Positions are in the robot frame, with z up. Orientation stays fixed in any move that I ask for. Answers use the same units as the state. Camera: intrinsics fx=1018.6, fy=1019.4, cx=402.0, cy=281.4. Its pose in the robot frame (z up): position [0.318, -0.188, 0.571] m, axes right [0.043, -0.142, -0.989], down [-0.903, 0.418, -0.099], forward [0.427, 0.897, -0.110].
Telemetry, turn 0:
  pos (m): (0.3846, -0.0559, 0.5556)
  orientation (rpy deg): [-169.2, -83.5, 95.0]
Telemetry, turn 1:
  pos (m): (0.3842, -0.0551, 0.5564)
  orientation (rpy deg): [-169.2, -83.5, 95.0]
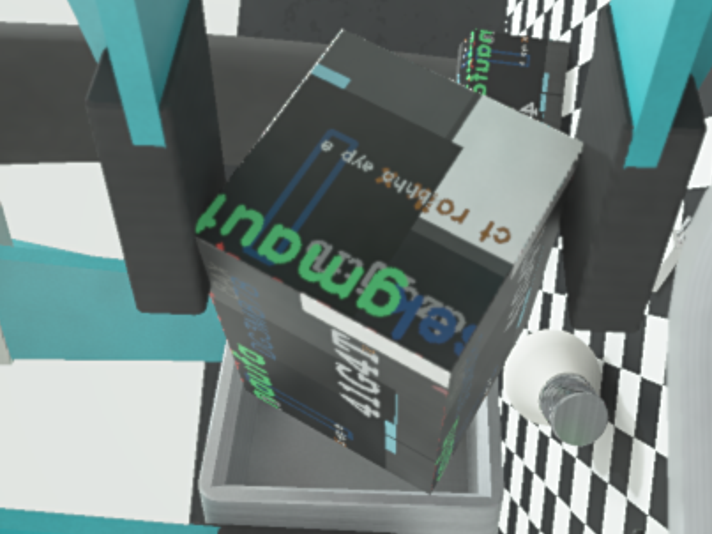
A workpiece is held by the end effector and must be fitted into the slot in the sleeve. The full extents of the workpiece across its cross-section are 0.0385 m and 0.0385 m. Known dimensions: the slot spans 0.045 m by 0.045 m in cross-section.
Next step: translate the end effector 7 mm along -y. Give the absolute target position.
(0.3842, -0.0621, 0.5564)
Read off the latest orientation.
[-169.2, -83.5, 95.0]
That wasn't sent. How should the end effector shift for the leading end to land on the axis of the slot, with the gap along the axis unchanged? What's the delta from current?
(0.0000, 0.0008, 0.0058)
